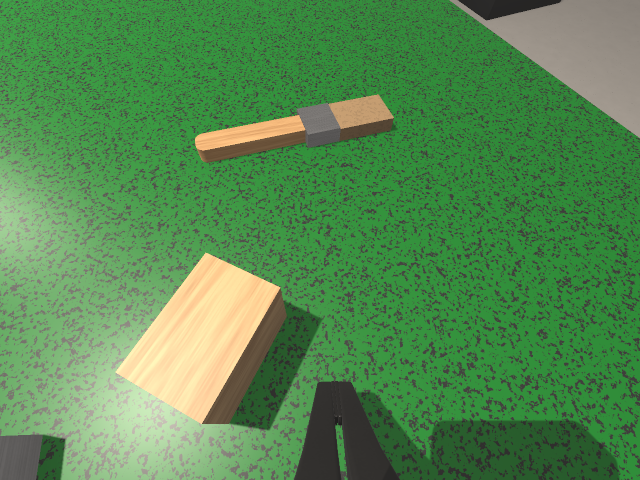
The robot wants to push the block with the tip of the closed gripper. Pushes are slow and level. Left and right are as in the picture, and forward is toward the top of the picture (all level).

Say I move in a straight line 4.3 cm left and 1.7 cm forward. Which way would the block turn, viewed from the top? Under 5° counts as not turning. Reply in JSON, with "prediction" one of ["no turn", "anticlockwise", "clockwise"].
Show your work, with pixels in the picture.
The push goes from [334, 385] to [236, 343].
In the picture, it goes mostly left.
The center of mass is at [217, 338]. Projected to the push's height, it's at [212, 334].
The push's line passes through the center of mass.
Pushing left, through the center of mass, slides it with almost no turn.
Answer: {"prediction": "no turn"}

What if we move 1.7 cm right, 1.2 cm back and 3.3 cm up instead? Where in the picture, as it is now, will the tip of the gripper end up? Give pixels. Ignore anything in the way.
[395, 417]

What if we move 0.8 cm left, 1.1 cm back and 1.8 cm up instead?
[316, 415]

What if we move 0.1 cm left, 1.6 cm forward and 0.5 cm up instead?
[330, 342]
